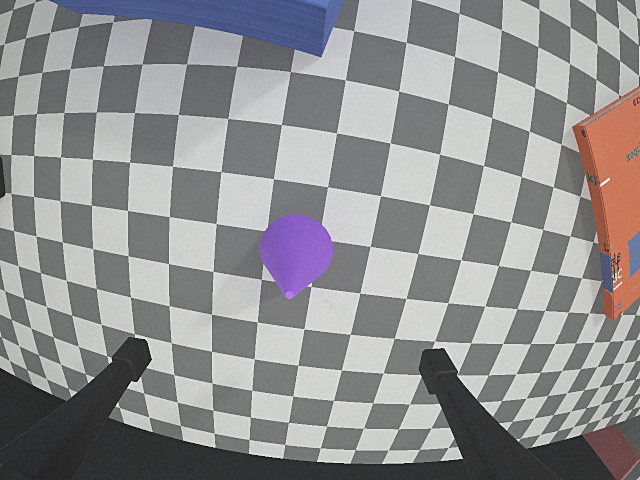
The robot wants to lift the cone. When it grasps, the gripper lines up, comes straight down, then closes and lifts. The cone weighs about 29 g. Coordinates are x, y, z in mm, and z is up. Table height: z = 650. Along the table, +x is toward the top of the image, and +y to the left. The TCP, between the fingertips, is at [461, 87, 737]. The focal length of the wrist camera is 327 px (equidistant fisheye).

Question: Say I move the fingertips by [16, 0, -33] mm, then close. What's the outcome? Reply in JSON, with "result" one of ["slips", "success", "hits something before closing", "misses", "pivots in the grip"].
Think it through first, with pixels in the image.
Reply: Open fingertips: [173, 279] and [403, 286]
Their height above the table: 53 mm
Way in: clear.
The fingers overlap it by 8 mm from their tips.
Width at the pads: 7 mm
Once gripped, the pads press on it about 20° from head-on.
Weight: about 29 g
Center of mass: [294, 259], 1 mm horizontally from the middle of where it's gripped
The pads can hold that.
Answer: {"result": "success"}

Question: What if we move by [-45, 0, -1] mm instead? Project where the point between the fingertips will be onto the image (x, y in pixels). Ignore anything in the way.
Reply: [287, 436]

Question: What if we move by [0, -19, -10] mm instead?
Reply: [330, 346]
